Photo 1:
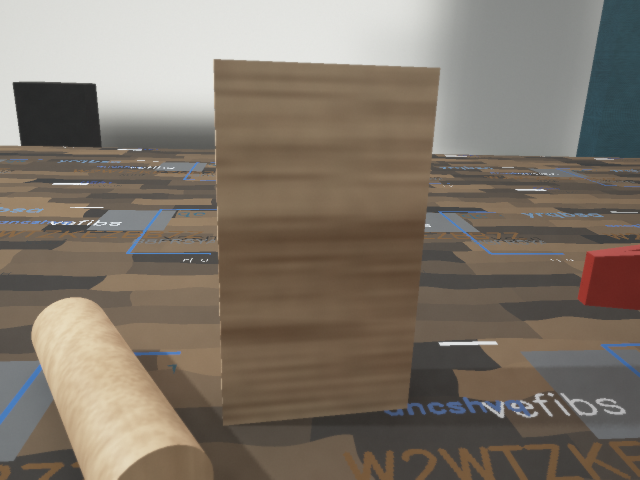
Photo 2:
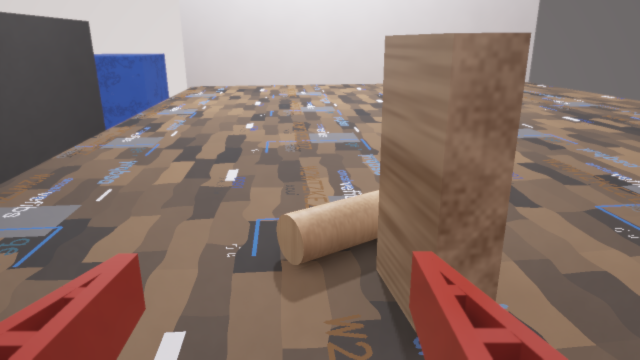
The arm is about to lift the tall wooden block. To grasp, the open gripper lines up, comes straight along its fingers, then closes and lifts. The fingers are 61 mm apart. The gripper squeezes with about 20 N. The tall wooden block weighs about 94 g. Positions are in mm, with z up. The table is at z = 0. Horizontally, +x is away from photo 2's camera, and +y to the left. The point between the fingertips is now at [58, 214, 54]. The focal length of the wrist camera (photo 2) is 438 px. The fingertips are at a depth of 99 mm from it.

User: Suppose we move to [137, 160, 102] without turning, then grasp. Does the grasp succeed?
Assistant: Yes.

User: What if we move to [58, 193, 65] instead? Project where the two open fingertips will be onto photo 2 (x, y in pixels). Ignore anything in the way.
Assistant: [229, 234] and [508, 232]

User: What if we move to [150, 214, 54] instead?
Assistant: [225, 168] and [368, 168]
